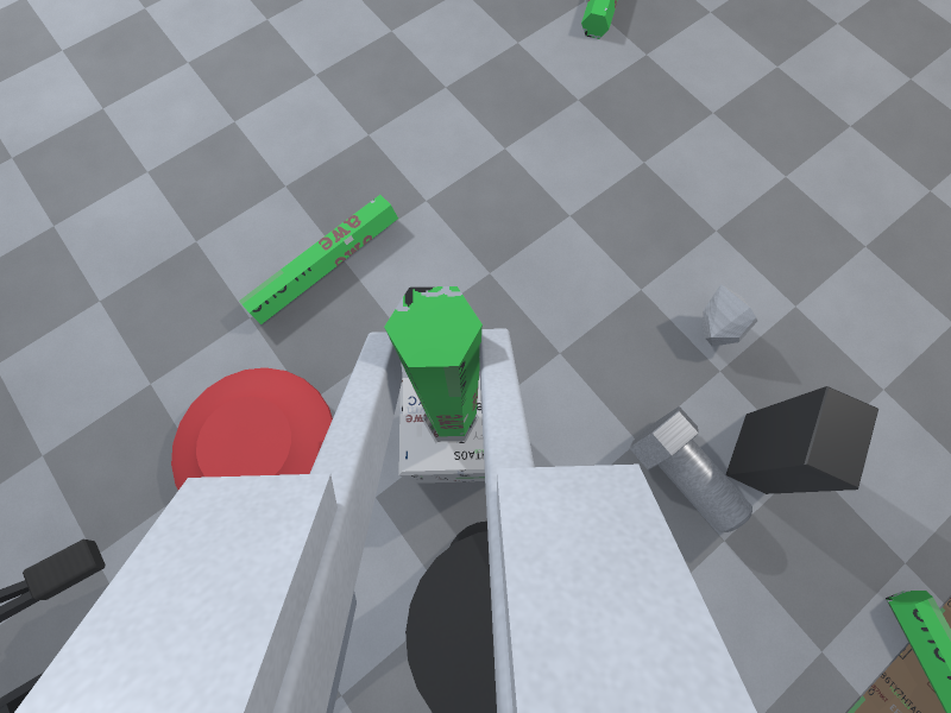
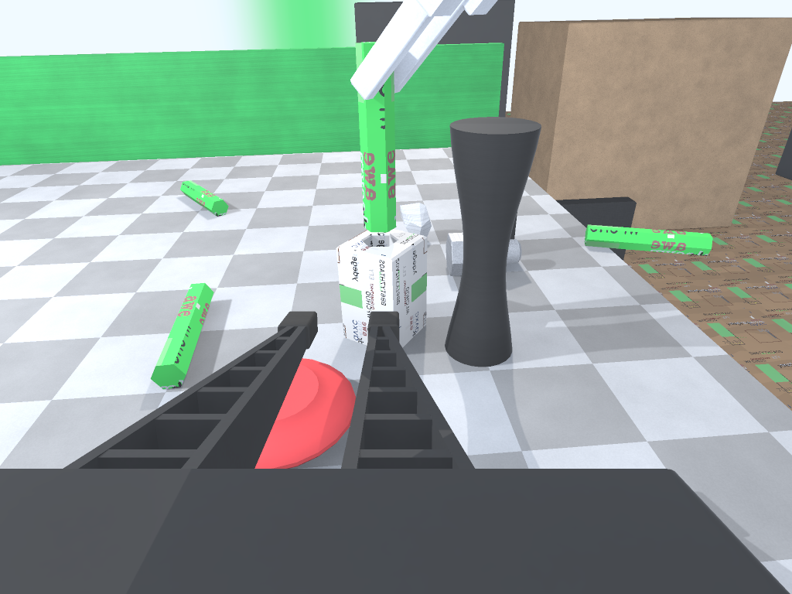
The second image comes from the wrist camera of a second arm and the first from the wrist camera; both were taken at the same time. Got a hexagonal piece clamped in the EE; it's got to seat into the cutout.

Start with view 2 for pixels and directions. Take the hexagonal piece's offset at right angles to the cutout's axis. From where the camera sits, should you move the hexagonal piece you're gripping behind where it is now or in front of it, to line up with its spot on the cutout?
In front
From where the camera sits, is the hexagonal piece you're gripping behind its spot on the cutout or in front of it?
Behind
